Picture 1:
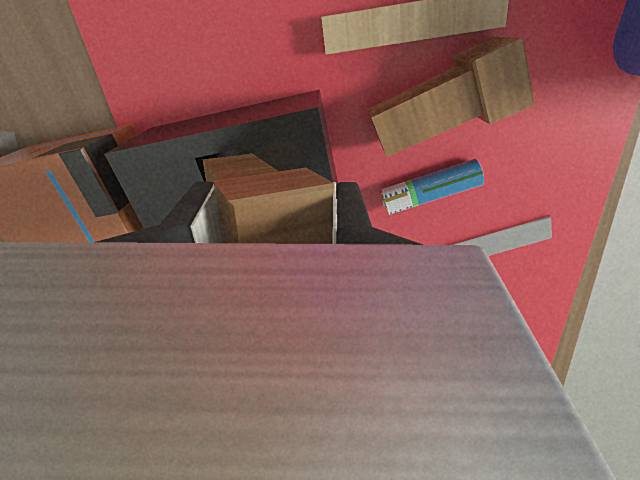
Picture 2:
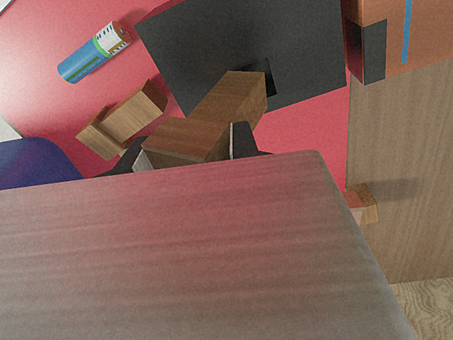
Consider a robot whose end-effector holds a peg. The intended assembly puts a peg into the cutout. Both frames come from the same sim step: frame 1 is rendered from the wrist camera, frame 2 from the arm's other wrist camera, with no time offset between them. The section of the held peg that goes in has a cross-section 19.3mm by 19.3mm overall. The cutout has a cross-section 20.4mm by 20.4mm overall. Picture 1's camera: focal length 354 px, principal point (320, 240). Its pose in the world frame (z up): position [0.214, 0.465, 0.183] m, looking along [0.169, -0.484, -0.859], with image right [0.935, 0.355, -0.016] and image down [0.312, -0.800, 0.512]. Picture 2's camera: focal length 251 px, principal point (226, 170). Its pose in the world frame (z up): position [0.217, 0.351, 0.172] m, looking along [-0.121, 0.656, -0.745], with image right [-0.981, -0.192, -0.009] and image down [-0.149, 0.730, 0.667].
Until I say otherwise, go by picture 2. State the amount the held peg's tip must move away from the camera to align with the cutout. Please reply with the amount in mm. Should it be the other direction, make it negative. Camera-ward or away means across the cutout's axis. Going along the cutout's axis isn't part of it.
-0.3
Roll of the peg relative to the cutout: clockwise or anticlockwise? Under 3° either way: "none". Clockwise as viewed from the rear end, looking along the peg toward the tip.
clockwise
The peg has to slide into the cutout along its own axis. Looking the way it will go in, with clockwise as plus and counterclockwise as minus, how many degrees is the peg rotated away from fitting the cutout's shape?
+12°
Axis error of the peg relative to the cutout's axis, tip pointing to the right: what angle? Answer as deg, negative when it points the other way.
27
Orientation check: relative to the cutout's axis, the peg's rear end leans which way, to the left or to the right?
left
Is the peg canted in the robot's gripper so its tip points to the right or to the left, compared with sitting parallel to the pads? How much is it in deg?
right, 27°
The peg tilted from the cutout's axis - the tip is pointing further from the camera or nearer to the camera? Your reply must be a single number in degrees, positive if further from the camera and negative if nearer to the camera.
-4
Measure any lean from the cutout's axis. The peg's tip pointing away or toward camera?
toward
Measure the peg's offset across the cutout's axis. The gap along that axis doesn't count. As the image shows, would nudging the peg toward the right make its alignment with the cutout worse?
No
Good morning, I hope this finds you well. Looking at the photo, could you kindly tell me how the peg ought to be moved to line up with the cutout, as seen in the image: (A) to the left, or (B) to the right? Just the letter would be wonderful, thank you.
B
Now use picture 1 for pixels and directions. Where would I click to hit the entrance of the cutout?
(227, 176)
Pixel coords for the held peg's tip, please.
(231, 180)
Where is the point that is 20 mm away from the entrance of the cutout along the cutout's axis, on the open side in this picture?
(213, 196)
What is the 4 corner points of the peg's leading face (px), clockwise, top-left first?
(202, 159), (252, 153), (257, 199), (210, 207)
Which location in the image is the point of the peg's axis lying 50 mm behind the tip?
(272, 225)
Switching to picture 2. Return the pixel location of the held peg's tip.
(248, 89)
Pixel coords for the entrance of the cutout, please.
(253, 83)
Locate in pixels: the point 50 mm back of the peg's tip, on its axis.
(199, 156)
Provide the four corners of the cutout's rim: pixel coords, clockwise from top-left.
(228, 72), (267, 57), (277, 94), (241, 106)
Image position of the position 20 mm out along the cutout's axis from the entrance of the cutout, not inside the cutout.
(256, 101)
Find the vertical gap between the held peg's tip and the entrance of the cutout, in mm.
5.3 mm
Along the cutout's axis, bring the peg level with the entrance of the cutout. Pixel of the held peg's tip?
(247, 85)
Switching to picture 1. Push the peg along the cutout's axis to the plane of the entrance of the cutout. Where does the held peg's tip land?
(234, 175)
